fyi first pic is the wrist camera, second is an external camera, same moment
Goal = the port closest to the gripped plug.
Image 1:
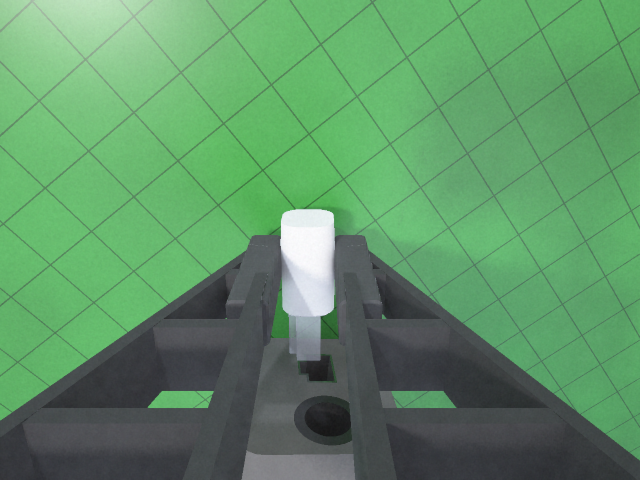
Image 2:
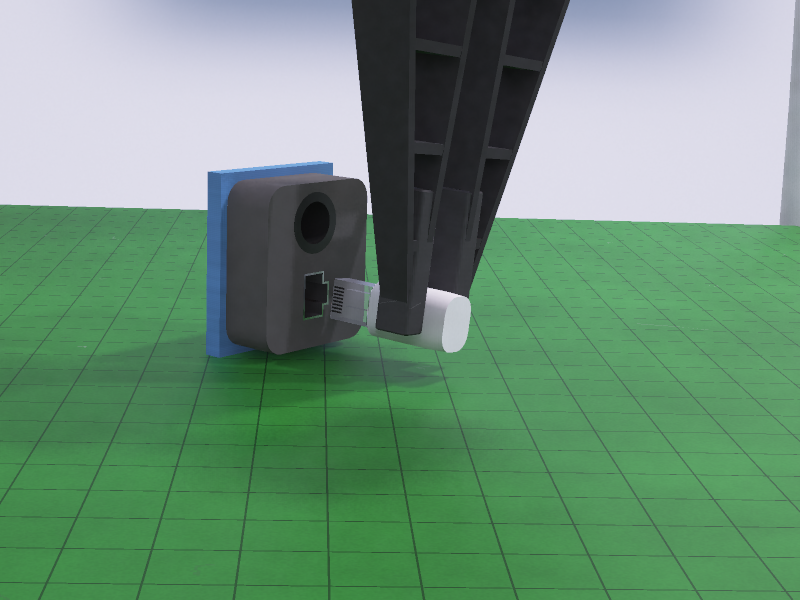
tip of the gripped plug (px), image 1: (308, 349)
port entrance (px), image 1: (319, 367)
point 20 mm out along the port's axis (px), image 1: (326, 309)
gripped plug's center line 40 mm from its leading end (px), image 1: (307, 219)
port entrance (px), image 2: (313, 295)
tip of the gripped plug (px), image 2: (338, 297)
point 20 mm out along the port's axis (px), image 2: (366, 306)
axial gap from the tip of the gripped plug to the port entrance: 6 mm
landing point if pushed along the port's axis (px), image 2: (322, 294)
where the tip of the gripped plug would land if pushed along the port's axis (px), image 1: (307, 367)

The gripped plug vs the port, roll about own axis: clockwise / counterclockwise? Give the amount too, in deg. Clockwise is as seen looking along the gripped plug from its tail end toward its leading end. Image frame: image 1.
clockwise, 6°

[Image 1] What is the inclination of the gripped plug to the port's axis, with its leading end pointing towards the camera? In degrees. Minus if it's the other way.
2

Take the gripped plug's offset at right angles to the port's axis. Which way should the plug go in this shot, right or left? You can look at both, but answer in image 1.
It should go right.

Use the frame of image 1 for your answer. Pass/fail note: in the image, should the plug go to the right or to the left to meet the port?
To the right

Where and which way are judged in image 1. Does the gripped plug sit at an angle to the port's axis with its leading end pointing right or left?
right

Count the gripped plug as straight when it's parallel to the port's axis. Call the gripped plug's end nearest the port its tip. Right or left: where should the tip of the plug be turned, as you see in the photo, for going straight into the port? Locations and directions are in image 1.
left
